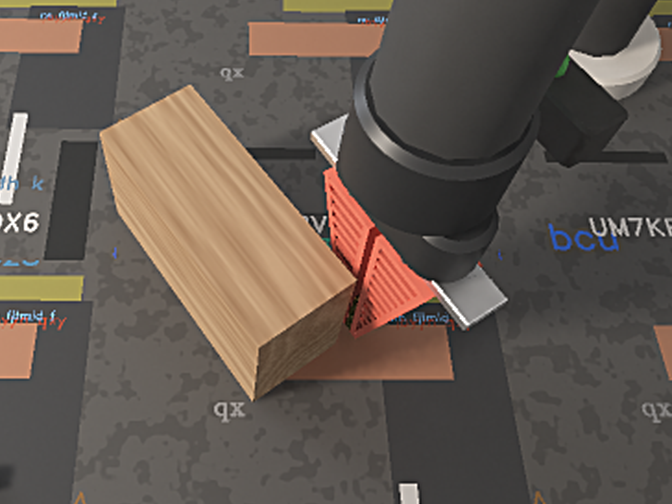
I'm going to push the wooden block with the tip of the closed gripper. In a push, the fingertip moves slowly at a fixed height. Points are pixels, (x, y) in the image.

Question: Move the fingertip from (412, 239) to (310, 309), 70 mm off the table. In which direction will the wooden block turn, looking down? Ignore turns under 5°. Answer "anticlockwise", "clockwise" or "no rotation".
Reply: clockwise
